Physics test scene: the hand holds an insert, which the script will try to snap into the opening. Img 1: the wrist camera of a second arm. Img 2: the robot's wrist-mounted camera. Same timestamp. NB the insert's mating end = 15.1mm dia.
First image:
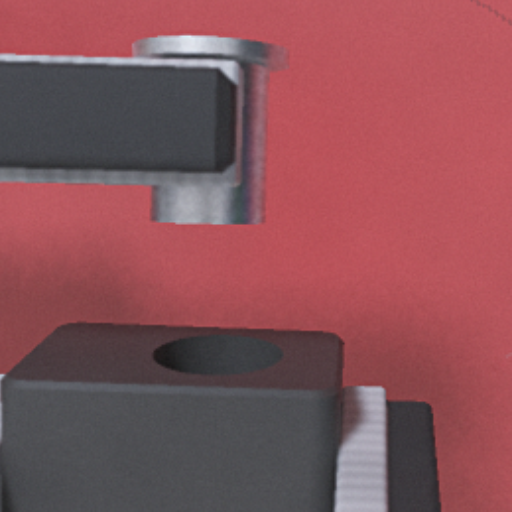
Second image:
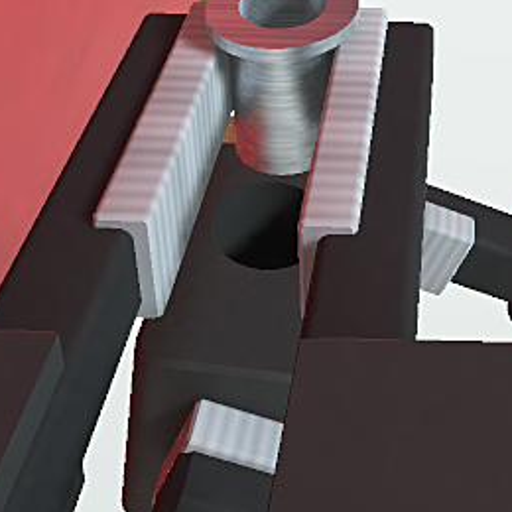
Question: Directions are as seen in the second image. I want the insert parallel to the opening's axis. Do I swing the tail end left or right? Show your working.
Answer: Tip at (288, 137)
20 mm back along its center line: (284, 22)
If it were straight, that would be at (306, 22)
The difference has a component of 22.1 px left
At about 7.41 px/mm, that's 22.1 / 7.41 = 3.0 mm
Its tail end leans asin(3.0 / 20) = 9° that way, so its tip points right
Answer: right

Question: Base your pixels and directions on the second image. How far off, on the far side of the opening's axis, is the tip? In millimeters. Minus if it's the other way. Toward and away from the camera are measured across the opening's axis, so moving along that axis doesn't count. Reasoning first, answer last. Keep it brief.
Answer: The second image: tip at (288, 137), opening at (269, 223)
The first image: tip at (208, 222), opening at (218, 353)
Let g be the gap along the axis, d the offset away from the second image's camera, and s the offset to the right in the second image
s ≈ 0.9 mm
In the second image it looks 11.8 mm out along the axis: 0.7 g + 0.71 d = 11.8
In the first image it looks -1.7 mm across the axis (right is positive): 1.0 d - 0.07 s = -1.7
Solving: g = 18.5 mm, d = -1.6 mm
Answer: -1.6

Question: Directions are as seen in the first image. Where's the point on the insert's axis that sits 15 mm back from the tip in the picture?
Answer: (211, 109)

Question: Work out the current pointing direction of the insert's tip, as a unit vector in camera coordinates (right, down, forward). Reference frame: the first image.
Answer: [-0.02, 1.00, 0.00]

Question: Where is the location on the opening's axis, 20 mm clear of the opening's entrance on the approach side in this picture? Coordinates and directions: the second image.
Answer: (285, 120)

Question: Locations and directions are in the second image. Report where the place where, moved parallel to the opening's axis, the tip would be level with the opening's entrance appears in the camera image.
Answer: (274, 232)

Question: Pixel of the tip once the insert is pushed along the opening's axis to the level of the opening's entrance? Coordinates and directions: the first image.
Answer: (206, 355)
